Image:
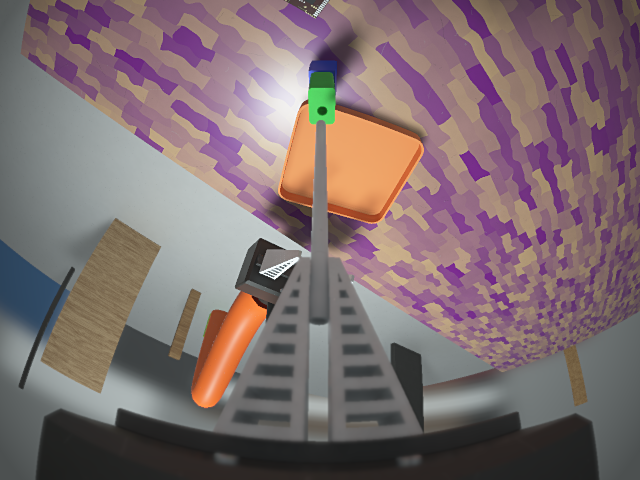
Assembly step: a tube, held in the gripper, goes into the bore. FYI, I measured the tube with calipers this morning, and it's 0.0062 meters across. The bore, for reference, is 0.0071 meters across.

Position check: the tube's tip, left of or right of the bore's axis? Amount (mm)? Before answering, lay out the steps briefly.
Tip at [320, 124], bore at [322, 110]
Gap along the axis ≈ 23.4 mm
Pushed straight in, it lands at [321, 110]
Its miss has a component of 1.3 px left
Scale that way ≈ 1.41 px/mm
Offset = 1.3 / 1.41 = 0.9 mm
Answer: 0.9 mm left
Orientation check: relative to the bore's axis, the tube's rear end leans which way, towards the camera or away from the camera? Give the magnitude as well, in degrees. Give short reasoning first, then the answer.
If it were straight, the tube would be seen about 25° from end-on
It's seen about 25° from end-on
Its rear end leans 25 - 25 = 0°
Answer: 0°
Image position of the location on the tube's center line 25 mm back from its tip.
[320, 142]
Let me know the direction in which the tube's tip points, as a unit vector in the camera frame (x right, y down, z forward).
[0.01, -0.75, 0.66]
